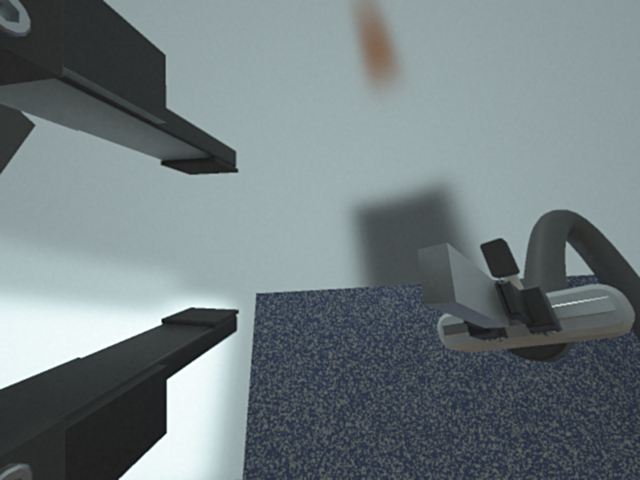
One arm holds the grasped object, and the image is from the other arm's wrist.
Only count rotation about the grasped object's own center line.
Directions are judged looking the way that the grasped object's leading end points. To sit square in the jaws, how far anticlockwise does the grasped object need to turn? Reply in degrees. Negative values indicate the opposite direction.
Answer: -7
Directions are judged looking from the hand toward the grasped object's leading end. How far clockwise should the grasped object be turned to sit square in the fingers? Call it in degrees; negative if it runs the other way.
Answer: +7
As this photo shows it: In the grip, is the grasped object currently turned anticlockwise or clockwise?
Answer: Clockwise
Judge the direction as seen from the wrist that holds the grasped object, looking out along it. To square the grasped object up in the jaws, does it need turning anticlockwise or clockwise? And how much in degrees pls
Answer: Clockwise, 7°
